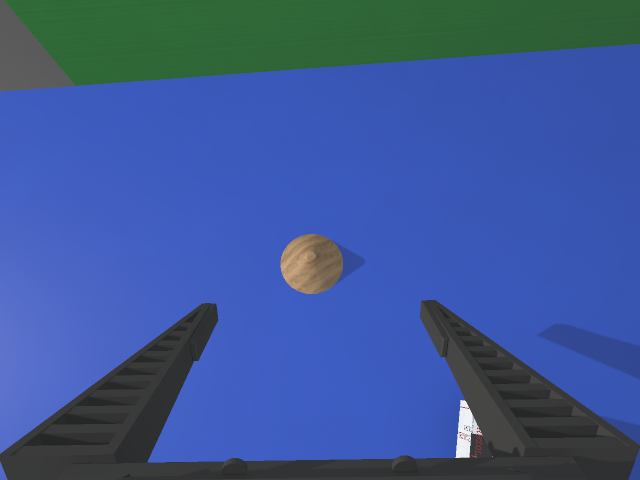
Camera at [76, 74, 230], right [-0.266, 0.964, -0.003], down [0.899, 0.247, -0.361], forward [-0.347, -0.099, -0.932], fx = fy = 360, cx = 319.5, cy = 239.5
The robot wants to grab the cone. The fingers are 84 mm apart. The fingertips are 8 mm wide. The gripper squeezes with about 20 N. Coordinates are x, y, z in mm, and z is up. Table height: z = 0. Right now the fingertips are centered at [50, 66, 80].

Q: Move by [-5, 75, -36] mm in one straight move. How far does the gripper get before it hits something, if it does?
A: All the way
